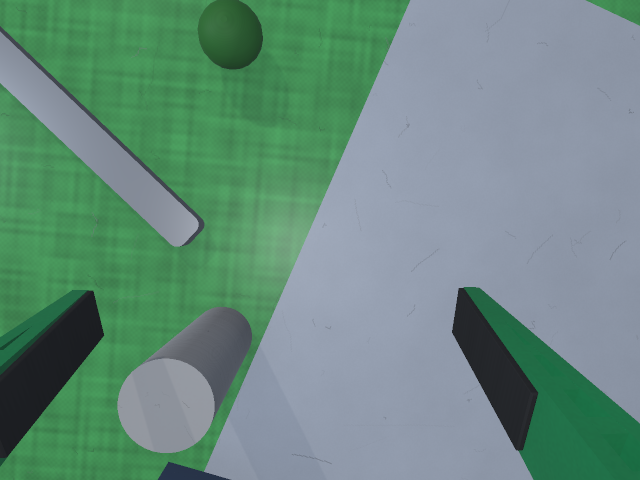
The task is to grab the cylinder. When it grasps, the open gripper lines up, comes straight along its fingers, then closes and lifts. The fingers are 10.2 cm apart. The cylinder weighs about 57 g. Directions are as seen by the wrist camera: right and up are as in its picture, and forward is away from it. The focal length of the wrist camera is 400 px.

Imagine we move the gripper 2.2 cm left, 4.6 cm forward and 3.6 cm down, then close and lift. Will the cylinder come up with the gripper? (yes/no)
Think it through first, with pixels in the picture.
Open fingertips: [109, 381] and [363, 379]
Their height above the table: 5.1 cm
Way in: clear.
The fingers overlap it by 3.2 cm from their tips.
Width at the pads: 3.7 cm
Once gripped, the pads press on it head-on.
Weight: about 57 g
Center of mass: [200, 362]
The pads can hold that.
Answer: yes
